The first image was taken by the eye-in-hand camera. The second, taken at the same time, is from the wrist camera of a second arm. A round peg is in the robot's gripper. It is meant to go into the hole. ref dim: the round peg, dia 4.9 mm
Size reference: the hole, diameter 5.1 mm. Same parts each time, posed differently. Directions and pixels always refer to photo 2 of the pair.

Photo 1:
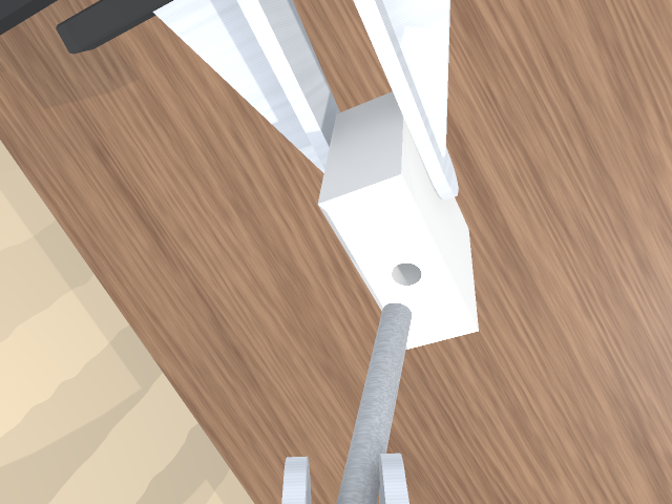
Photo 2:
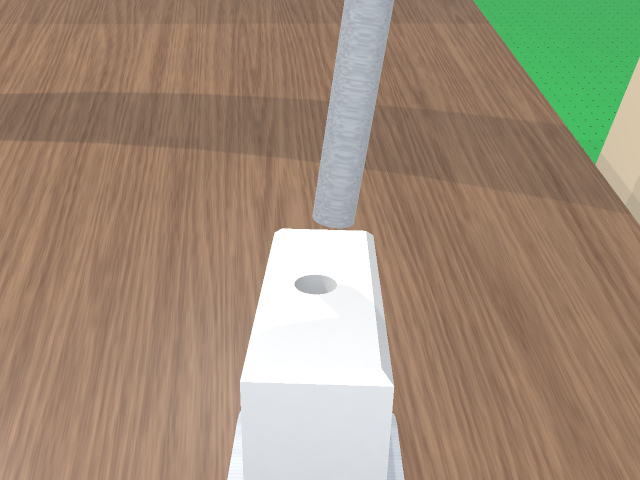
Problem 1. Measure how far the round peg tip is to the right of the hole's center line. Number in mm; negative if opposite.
1.9
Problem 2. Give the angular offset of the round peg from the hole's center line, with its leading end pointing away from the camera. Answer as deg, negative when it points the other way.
2
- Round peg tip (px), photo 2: (333, 219)

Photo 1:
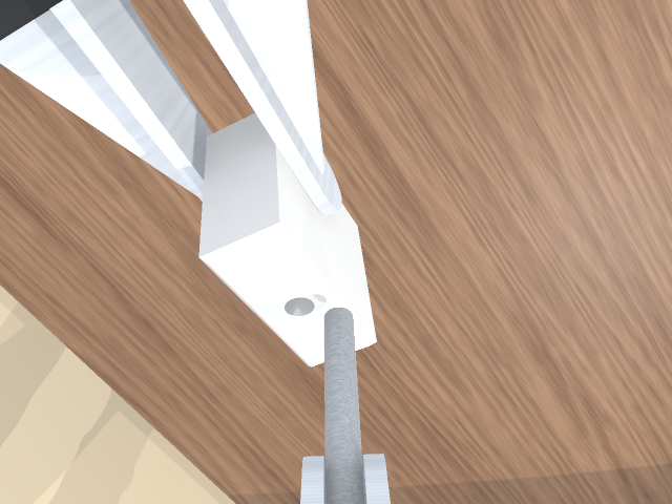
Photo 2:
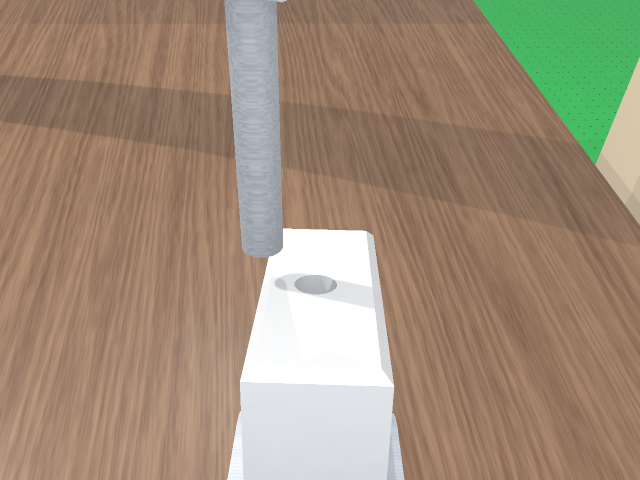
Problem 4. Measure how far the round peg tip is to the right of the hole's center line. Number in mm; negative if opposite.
-6.3
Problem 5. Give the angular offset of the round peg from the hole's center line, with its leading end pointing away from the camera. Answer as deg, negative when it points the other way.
10
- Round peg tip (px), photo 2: (262, 245)

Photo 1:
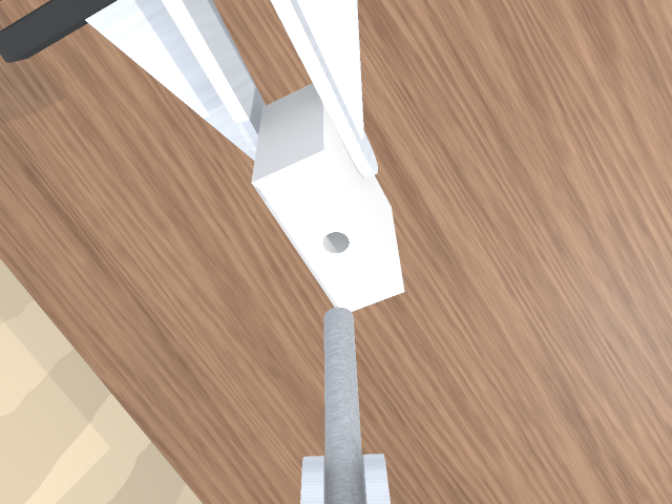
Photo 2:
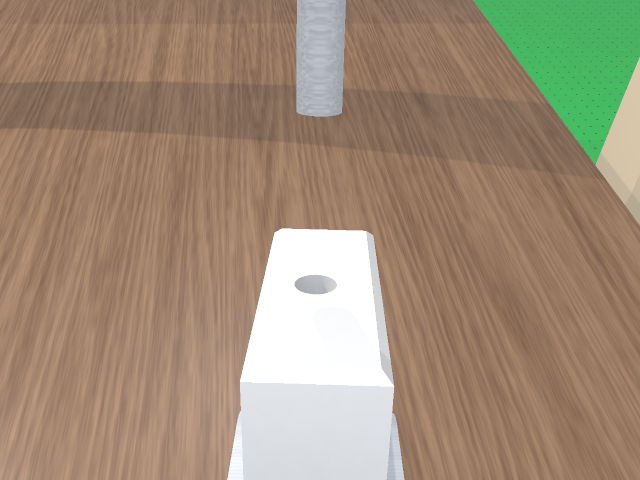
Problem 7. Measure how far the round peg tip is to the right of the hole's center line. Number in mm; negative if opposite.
0.0
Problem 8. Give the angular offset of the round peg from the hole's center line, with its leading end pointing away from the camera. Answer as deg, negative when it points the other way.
0
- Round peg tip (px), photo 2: (319, 111)
